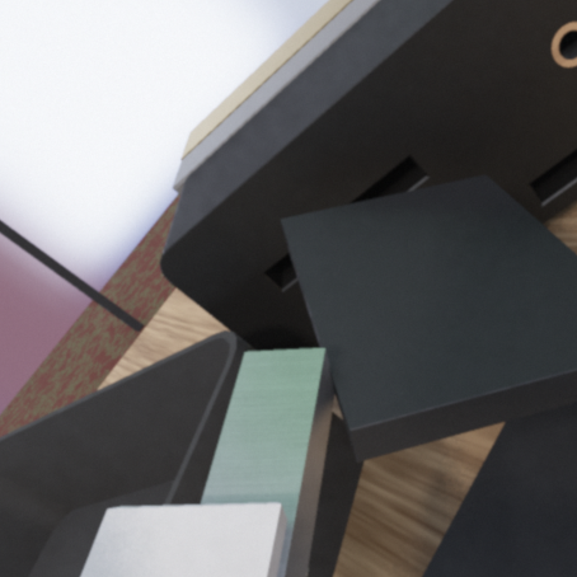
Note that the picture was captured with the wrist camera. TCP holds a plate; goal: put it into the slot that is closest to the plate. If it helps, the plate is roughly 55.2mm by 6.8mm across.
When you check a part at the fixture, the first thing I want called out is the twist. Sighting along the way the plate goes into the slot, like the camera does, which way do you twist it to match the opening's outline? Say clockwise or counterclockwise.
counterclockwise

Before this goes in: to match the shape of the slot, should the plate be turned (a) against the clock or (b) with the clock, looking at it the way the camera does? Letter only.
a

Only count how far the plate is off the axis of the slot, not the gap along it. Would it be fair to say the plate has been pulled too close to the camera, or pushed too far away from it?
pulled

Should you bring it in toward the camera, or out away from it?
Out away from it

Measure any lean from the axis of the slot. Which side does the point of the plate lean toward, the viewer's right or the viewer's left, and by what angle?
The viewer's left, 9.6°

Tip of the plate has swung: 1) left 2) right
1

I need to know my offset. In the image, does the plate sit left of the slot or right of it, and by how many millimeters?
Right of it, 12.8 mm

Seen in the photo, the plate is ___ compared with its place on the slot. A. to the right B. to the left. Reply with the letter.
A

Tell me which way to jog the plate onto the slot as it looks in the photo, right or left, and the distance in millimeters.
Left, 12.8 millimeters

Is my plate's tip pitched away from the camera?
Yes.
